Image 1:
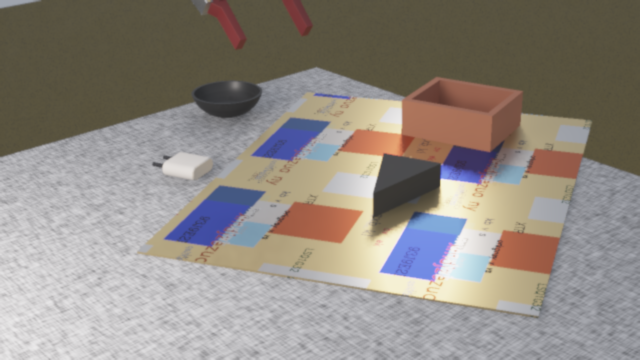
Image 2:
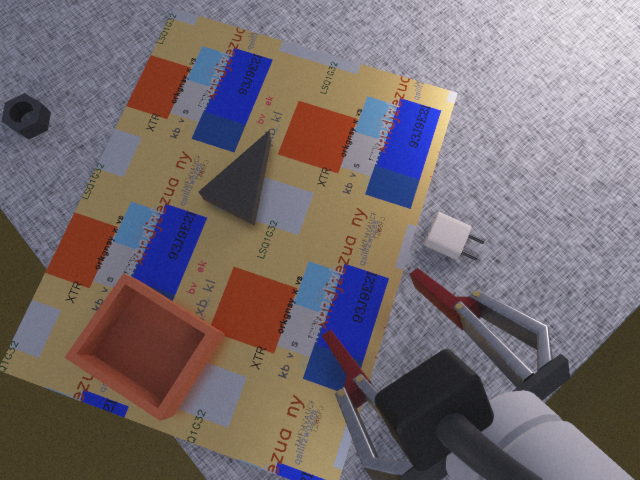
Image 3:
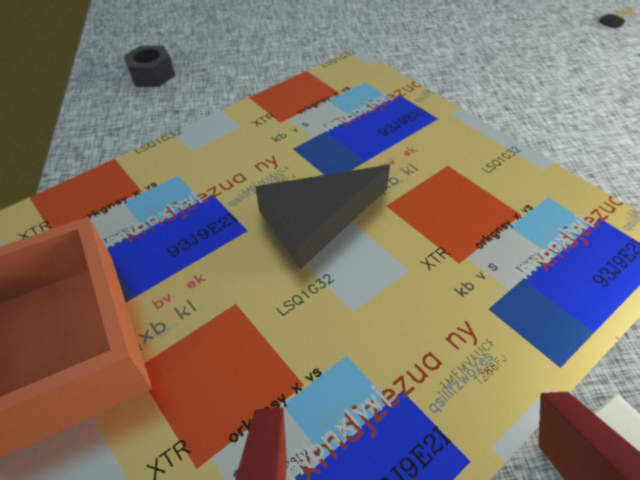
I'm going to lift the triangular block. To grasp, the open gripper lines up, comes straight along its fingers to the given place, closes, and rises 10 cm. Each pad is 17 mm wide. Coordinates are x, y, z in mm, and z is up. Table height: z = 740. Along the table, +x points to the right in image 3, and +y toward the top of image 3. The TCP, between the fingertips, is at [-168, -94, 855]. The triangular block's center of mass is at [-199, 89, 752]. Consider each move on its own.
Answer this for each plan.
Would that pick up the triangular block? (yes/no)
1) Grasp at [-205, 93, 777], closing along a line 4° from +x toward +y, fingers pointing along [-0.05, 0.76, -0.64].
no
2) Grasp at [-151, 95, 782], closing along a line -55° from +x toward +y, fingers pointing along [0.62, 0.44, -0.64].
no
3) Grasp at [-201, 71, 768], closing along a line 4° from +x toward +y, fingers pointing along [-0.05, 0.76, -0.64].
no
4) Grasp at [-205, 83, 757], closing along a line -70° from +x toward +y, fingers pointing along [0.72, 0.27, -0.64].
yes
